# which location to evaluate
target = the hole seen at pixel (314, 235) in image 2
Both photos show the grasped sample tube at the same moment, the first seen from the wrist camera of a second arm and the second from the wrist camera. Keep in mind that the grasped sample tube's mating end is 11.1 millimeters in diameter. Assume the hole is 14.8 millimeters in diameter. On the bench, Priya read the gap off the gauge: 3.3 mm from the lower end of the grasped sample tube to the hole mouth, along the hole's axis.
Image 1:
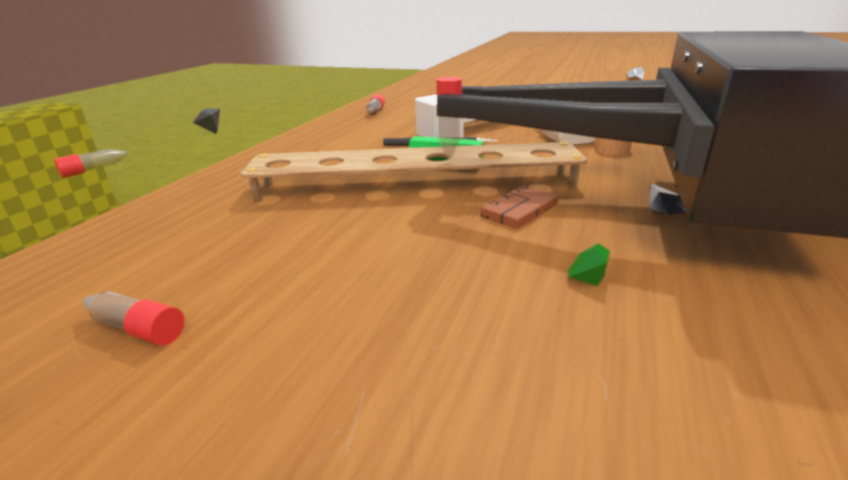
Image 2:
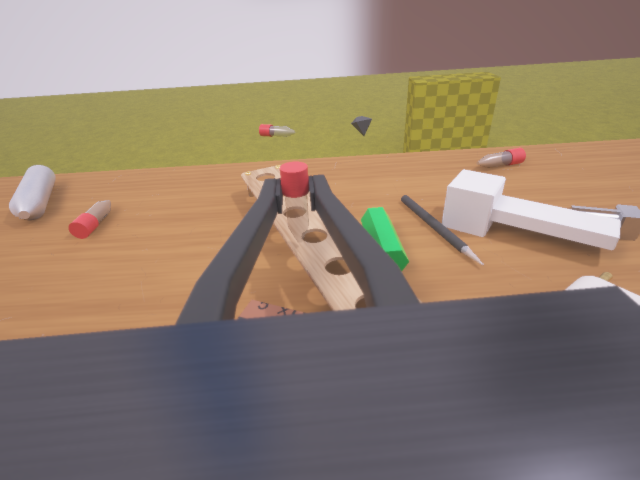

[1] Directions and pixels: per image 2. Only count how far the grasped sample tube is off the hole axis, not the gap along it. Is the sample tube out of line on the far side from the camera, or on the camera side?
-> On the camera side, 9 mm.

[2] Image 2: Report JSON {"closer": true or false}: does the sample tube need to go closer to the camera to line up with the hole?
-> {"closer": false}
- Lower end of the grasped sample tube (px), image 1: (449, 157)
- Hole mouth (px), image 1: (437, 157)
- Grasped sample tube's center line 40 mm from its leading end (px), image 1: (449, 83)
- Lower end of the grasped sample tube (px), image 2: (299, 241)
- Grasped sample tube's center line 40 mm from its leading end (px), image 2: (293, 171)
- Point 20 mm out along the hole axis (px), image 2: (312, 204)
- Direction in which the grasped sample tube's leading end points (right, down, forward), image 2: [0.04, 0.84, 0.55]
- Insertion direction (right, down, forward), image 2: [0.06, 0.83, 0.55]
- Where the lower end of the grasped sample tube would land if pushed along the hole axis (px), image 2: (300, 246)
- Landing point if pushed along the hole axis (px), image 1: (449, 163)

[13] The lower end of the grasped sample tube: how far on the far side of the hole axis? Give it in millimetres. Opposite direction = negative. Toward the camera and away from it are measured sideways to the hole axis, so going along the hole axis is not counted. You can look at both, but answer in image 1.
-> -10

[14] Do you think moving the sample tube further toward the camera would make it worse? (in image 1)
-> Yes
